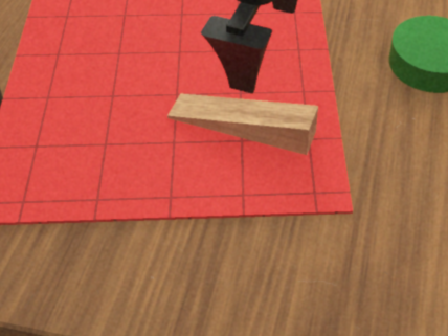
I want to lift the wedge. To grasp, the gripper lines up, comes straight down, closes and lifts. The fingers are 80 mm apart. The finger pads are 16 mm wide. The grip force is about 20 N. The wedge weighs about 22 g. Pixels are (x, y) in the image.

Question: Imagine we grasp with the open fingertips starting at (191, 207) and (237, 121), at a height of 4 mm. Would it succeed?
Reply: No.
